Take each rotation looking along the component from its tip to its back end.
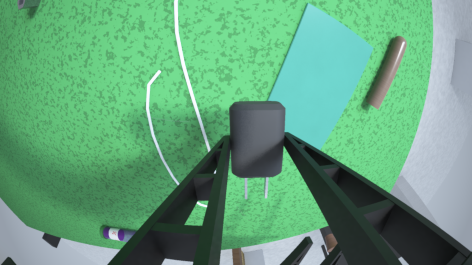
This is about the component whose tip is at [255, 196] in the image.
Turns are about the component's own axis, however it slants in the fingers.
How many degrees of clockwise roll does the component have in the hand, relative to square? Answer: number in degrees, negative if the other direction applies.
0.0

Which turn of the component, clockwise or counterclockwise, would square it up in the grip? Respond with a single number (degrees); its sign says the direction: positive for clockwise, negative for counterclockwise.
0.0
